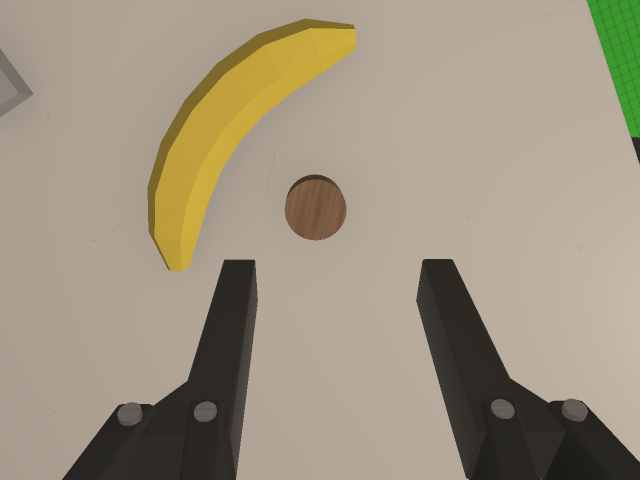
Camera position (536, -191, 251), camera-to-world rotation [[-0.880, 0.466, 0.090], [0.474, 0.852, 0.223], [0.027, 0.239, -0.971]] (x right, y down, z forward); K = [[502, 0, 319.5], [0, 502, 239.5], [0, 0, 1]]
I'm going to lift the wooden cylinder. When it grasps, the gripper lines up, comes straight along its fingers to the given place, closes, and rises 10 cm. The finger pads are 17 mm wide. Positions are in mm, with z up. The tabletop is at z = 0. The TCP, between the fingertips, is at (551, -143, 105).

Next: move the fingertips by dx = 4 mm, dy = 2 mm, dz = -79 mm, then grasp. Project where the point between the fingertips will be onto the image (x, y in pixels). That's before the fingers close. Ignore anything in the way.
(321, 235)

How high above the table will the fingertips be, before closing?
26 mm

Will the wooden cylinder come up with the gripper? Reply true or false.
false
